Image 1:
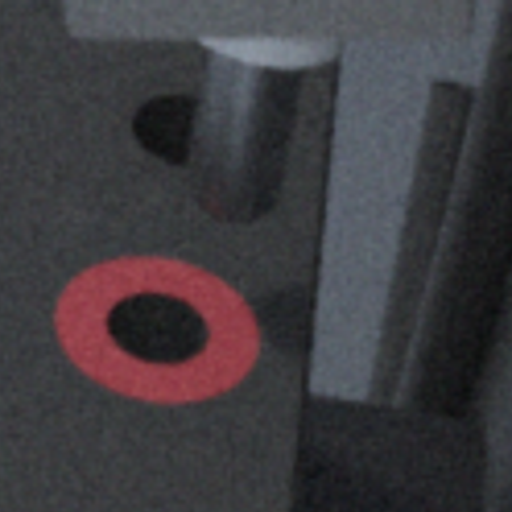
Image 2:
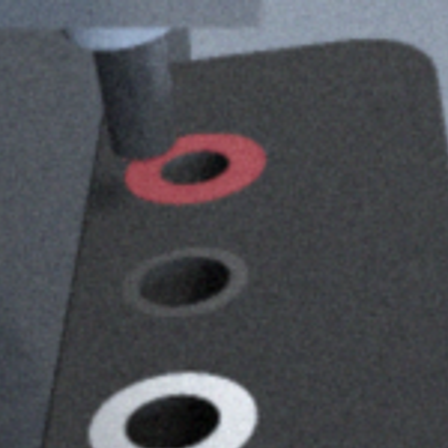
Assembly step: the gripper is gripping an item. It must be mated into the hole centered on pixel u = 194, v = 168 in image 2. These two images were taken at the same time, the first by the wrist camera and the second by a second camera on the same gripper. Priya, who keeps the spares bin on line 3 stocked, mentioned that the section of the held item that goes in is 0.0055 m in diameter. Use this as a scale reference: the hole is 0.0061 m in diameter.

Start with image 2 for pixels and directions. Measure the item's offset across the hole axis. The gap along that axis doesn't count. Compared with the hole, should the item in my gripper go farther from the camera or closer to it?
It should go farther from the camera.
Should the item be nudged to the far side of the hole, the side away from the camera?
Yes
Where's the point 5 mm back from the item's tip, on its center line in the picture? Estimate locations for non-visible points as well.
(136, 90)
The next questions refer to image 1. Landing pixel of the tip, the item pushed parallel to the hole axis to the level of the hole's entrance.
(218, 271)
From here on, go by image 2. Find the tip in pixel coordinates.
(146, 149)
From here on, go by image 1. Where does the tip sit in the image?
(230, 203)
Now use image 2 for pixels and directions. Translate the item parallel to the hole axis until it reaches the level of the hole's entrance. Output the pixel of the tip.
(155, 206)
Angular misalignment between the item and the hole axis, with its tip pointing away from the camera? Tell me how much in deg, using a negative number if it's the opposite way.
6.1
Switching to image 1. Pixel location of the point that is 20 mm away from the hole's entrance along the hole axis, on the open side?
(202, 15)
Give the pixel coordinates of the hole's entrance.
(158, 328)
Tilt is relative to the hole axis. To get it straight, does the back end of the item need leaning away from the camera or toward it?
Toward the camera
